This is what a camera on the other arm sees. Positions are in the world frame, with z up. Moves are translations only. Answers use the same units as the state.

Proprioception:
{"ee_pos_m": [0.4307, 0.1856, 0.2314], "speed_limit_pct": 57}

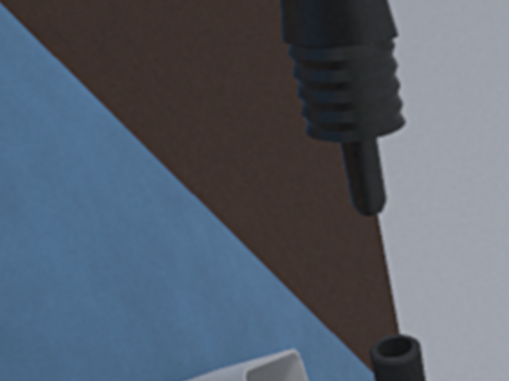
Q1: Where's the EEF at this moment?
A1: [0.4307, 0.1856, 0.2314]
